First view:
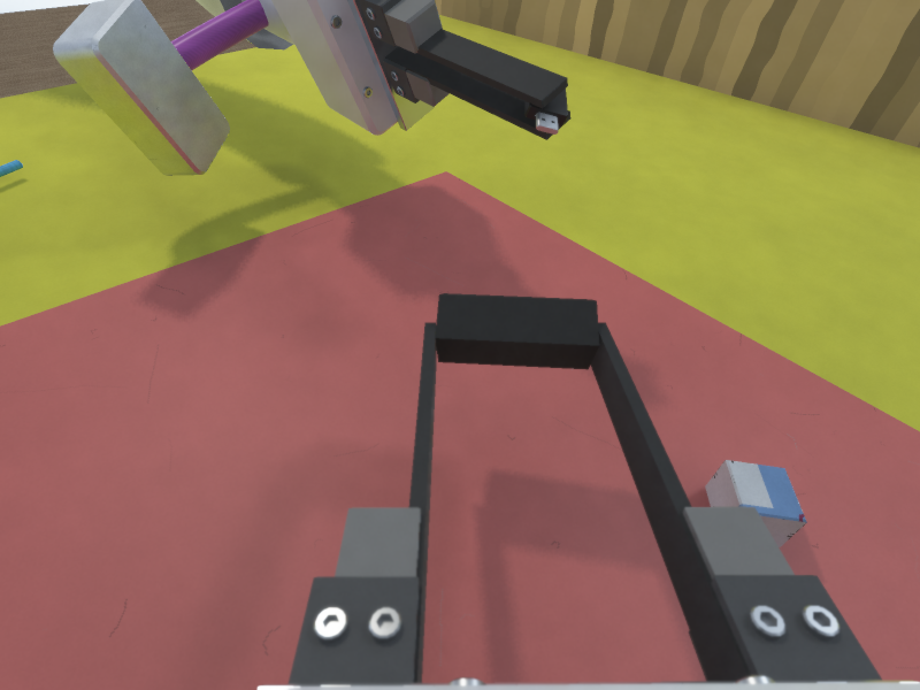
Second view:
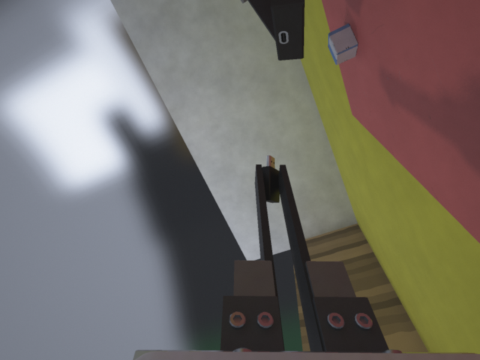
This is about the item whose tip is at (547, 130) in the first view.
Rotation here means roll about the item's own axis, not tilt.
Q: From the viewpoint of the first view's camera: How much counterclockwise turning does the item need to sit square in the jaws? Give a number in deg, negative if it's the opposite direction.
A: 29.2
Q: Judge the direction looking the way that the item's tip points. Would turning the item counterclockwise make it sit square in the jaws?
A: No
